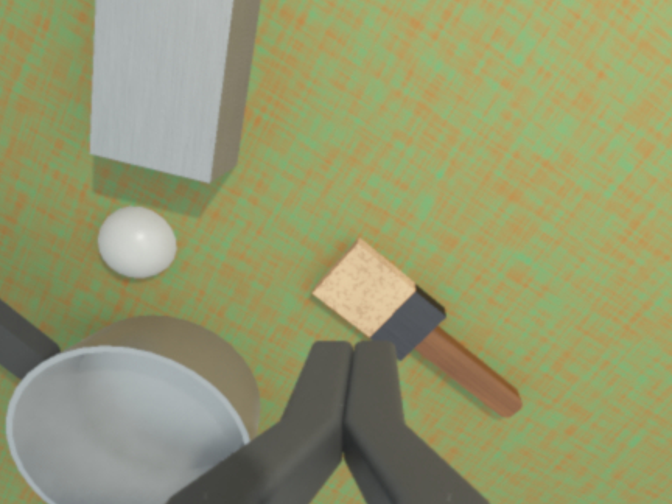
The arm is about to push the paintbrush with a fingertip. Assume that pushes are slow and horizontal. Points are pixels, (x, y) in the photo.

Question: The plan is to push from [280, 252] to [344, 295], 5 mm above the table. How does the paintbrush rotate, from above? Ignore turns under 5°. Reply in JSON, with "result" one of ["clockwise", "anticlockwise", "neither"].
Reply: {"result": "neither"}
